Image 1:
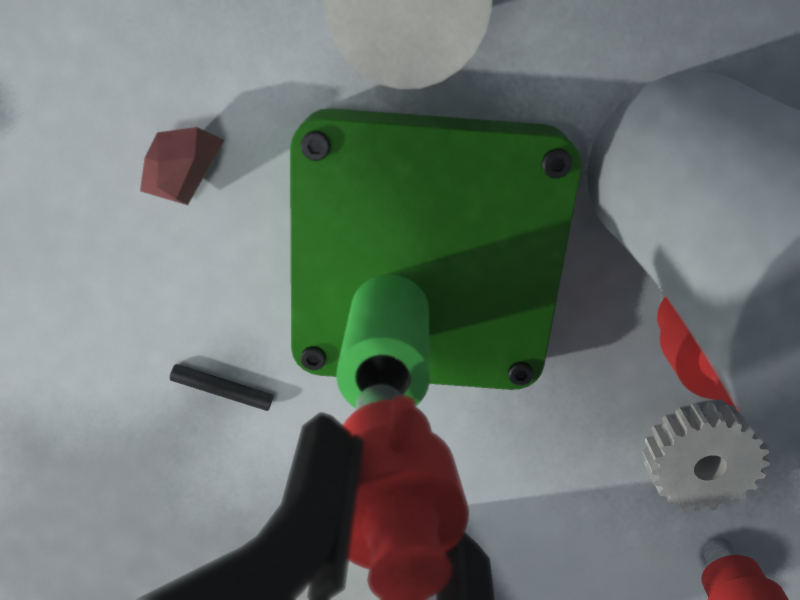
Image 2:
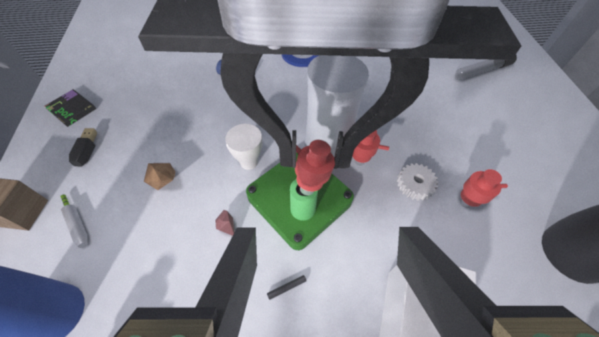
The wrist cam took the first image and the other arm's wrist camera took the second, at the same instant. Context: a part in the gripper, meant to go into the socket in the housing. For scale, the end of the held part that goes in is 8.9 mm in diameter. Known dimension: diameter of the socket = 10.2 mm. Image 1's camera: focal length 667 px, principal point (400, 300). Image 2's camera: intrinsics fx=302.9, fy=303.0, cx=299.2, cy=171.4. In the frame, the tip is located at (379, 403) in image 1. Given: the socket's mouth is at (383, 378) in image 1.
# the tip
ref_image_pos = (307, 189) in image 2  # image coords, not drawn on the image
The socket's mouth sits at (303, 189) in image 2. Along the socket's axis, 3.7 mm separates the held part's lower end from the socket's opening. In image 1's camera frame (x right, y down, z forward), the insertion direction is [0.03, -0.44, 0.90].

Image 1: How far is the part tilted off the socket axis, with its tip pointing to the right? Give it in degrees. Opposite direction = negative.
-10
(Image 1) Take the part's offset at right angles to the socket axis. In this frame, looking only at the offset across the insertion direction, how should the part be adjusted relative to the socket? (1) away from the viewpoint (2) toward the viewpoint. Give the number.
2
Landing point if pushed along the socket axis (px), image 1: (380, 392)
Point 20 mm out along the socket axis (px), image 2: (304, 171)
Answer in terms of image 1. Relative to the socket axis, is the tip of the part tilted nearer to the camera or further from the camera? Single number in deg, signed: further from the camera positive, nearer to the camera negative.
-1
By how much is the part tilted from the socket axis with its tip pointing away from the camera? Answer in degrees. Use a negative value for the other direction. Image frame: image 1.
-1
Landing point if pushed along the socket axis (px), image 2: (306, 192)
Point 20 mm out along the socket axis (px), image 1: (376, 445)
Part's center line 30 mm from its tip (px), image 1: (401, 525)
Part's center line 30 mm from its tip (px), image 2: (316, 158)
